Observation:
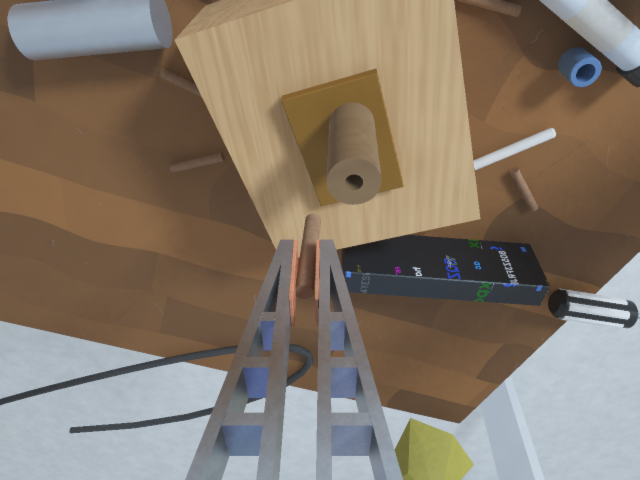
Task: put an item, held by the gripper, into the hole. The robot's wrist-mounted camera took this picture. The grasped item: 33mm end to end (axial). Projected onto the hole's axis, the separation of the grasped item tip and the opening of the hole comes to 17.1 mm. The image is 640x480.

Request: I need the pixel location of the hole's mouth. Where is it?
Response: (354, 182)

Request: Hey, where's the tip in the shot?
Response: (313, 220)

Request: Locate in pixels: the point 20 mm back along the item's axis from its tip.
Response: (308, 260)

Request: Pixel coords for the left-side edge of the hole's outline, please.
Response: (344, 182)

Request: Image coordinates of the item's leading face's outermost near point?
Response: (313, 213)

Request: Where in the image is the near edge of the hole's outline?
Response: (354, 174)

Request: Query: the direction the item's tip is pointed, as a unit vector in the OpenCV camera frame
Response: [0.05, -0.62, 0.79]

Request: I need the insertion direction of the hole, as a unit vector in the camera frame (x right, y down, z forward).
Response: [0.03, -0.63, 0.77]

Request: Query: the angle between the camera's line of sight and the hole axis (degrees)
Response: 33

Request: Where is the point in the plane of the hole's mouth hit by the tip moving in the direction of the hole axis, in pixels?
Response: (315, 190)

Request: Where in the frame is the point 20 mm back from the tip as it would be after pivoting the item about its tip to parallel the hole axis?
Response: (310, 261)

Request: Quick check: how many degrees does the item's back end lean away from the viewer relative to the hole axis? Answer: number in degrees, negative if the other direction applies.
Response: -1

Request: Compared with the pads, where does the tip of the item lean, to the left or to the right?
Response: Right

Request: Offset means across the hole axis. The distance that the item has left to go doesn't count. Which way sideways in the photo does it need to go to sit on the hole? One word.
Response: right

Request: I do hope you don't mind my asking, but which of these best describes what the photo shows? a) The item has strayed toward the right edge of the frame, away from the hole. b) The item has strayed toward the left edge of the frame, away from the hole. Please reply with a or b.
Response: b

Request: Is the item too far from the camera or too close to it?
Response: Too far from the camera, by 4 mm.

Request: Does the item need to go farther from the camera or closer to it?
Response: Closer to the camera, by 4 mm.
